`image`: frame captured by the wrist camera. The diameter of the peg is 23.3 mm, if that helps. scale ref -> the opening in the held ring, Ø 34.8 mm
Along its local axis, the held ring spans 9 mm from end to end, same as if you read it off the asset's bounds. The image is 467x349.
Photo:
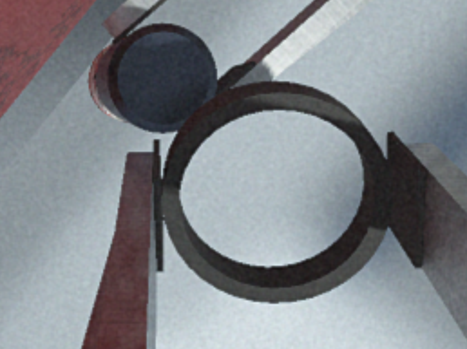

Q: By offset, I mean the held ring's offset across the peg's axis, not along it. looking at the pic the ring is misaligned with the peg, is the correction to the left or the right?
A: to the left
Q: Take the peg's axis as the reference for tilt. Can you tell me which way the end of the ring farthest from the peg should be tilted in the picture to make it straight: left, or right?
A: Right
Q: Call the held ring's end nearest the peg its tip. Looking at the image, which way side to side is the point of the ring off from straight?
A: Right
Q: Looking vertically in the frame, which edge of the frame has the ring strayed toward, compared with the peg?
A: The bottom edge
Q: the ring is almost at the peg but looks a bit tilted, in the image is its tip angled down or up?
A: its tip is angled up.
